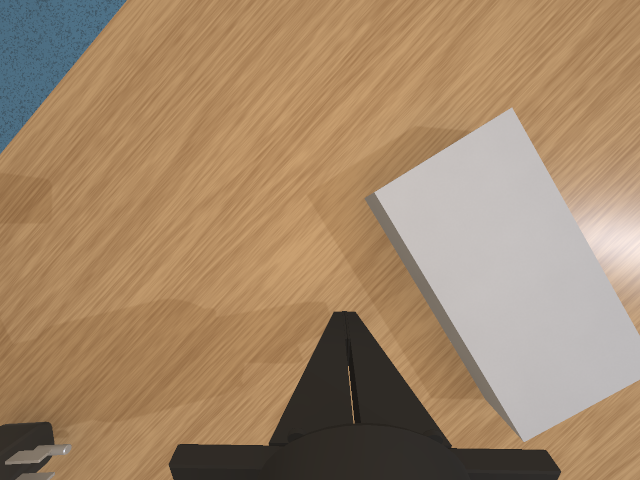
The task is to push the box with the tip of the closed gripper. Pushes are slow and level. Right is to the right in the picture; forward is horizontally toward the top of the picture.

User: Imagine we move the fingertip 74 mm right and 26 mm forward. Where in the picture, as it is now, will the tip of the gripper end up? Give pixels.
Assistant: [488, 275]

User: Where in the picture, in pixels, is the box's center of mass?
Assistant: [496, 275]

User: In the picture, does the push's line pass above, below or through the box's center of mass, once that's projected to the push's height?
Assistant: Through it

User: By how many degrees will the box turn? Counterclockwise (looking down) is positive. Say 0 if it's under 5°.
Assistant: 0

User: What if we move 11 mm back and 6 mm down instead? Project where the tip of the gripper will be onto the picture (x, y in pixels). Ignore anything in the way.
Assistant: [343, 338]
